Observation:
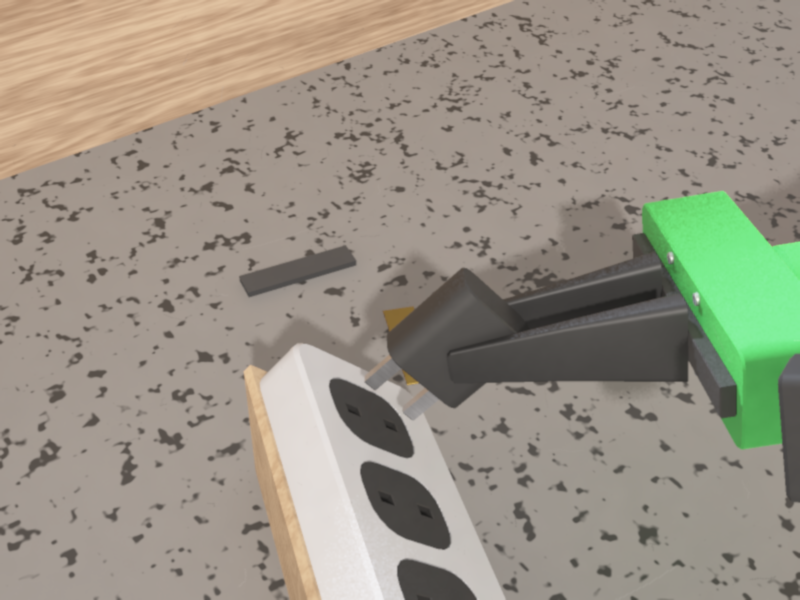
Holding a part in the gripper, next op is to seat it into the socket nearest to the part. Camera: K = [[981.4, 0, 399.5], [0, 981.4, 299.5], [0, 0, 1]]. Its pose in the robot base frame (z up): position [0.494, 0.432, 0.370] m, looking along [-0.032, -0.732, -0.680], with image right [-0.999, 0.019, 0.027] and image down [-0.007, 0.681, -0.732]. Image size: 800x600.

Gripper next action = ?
Swing the part's rear end 2 degrees up in the image, pivoting on its leading end. Turn it 21 degrees counterclockwise, as seen from its rear end. Shift the part 1.0 mm down in the image and 4.6 mm closer to the camera. Then push it straight in.
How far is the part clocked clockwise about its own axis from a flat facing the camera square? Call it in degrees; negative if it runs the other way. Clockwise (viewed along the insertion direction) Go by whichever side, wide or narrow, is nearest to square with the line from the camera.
-27
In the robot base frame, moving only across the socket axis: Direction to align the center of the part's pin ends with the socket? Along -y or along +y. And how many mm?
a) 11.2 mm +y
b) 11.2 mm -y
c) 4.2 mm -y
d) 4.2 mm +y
d
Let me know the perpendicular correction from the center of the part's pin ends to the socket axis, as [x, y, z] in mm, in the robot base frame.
[0.7, 4.2, 1.8]
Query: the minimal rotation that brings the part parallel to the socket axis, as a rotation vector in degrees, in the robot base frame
[0, 2, 1]
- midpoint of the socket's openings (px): (372, 417)
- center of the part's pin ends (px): (388, 399)
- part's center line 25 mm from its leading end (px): (431, 362)
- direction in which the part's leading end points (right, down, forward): [-0.71, 0.63, 0.32]
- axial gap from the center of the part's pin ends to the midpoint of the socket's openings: 8.6 mm
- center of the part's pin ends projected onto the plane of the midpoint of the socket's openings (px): (374, 412)
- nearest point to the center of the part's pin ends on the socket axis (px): (386, 404)
